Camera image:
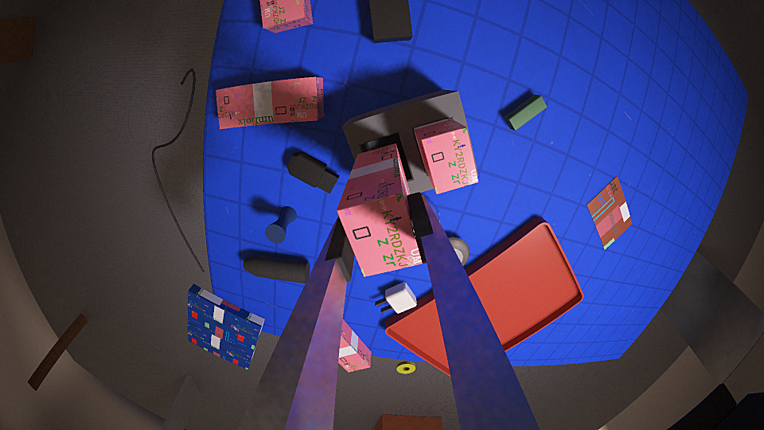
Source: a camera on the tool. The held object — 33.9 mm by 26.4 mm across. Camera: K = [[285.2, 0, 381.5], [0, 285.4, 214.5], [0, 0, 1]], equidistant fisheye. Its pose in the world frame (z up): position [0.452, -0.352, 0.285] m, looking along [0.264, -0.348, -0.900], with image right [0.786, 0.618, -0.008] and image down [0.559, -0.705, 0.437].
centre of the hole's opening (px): [386, 162]
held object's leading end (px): [383, 171]
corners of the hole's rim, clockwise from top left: [360, 145], [398, 133], [412, 179], [376, 190]
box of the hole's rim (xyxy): [360, 133, 412, 190]
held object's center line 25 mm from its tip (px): [383, 184]
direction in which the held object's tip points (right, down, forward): [0.02, -0.45, 0.90]
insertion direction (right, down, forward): [0.01, -0.44, 0.90]
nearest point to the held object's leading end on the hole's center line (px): [386, 164]
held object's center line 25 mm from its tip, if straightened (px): [383, 184]
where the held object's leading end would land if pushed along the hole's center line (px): [383, 169]
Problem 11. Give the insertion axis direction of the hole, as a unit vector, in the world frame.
[0.00, 0.00, -1.00]
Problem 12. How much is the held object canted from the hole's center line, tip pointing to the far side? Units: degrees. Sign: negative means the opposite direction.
-1
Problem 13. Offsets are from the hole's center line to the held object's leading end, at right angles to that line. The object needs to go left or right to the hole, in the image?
Right
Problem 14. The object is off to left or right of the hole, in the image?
Left
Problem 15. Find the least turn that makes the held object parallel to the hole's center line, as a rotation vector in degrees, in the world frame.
[-1, 0, 0]
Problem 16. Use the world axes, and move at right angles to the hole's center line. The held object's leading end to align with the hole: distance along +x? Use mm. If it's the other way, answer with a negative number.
-1.5
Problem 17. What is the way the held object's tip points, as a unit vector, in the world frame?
[0.00, 0.01, -1.00]
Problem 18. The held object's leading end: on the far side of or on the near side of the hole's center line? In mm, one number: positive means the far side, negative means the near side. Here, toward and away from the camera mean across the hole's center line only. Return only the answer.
5.1
